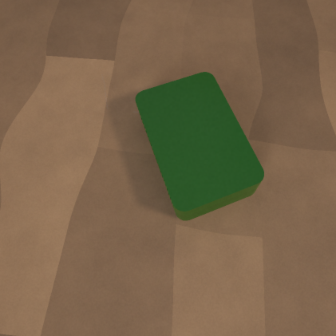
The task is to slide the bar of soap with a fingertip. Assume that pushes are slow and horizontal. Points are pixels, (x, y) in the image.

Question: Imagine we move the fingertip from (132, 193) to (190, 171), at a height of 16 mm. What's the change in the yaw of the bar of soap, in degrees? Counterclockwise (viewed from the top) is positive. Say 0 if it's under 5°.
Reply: 10

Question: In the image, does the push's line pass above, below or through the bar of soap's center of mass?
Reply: Below it

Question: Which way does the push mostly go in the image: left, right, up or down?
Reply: right
